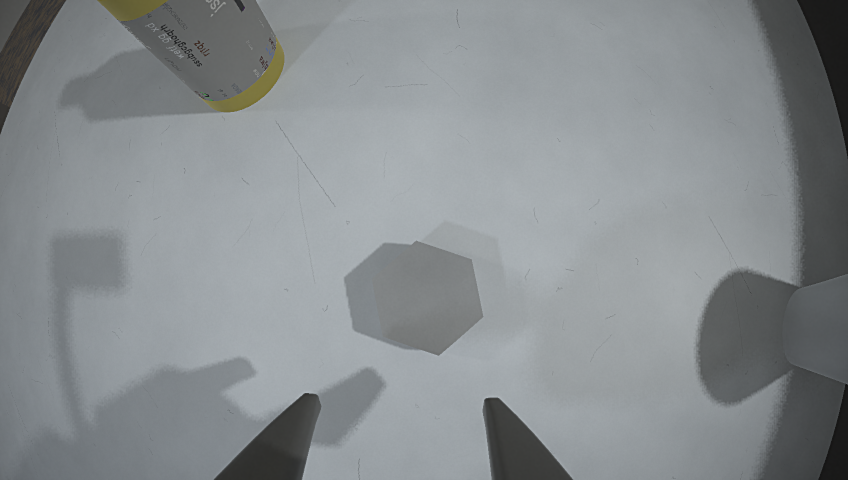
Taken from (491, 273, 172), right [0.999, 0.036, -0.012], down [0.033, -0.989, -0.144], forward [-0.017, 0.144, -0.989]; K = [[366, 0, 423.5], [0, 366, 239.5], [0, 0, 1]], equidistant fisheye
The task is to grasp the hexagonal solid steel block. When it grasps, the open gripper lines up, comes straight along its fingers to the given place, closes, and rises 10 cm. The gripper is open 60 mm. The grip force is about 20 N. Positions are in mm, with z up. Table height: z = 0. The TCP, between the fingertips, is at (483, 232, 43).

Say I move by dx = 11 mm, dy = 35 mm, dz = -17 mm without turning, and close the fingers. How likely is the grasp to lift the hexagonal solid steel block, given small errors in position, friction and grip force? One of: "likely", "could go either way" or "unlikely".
unlikely

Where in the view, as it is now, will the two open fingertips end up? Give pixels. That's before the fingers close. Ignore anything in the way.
(358, 309) and (506, 309)

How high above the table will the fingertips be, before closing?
26 mm

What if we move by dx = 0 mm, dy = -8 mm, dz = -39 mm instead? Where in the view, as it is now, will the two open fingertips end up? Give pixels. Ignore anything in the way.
(343, 393) and (470, 395)

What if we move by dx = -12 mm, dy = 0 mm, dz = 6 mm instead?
(284, 401) and (452, 410)

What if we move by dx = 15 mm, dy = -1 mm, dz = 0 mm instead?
(358, 407) and (522, 406)

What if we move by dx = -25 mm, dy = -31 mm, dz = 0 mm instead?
(262, 462) and (410, 478)

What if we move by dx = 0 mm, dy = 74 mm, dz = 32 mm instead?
(299, 177) and (507, 175)

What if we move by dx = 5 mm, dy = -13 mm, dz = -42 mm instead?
(355, 402) and (480, 403)
